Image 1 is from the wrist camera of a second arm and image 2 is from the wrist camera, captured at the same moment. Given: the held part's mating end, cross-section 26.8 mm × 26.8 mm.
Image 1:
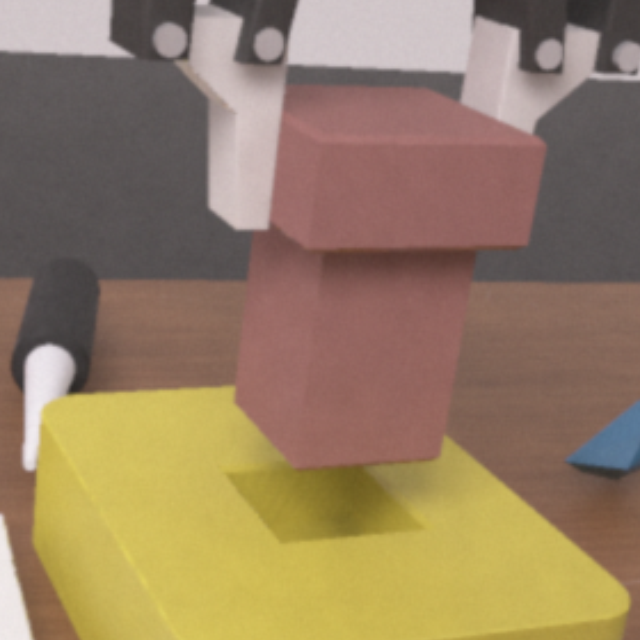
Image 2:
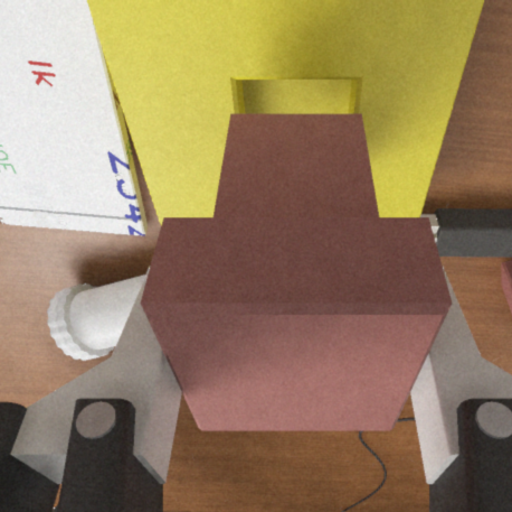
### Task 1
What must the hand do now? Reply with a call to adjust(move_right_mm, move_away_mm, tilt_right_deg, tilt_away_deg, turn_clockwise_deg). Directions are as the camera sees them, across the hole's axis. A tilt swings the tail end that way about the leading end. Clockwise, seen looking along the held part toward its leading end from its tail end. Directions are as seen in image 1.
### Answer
adjust(0.0, 0.2, 0, 0, 0)

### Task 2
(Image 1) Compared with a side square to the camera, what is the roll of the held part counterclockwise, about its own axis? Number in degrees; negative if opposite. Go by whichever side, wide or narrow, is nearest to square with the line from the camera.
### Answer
28
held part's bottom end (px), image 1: (332, 435)
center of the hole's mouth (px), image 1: (324, 496)
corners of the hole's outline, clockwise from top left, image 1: (224, 468), (359, 457), (429, 526), (283, 540)
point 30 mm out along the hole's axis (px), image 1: (346, 336)
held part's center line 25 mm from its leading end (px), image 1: (352, 298)
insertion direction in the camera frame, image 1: [-0.09, 0.92, 0.38]
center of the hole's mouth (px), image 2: (296, 140)
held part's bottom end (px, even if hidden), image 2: (296, 169)
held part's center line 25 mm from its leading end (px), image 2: (296, 244)
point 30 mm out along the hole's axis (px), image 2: (296, 220)
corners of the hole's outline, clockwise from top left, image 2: (235, 81), (357, 81), (346, 187), (246, 187)
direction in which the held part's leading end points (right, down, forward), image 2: [0.00, -0.82, 0.58]
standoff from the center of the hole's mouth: 11.9 mm
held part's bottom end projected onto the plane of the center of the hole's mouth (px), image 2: (296, 140)
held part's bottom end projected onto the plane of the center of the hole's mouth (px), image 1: (324, 496)

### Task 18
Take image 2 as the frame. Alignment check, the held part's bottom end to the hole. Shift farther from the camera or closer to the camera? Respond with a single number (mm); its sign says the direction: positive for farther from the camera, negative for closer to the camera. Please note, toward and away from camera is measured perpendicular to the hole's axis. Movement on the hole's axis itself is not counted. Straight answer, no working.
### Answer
-0.2
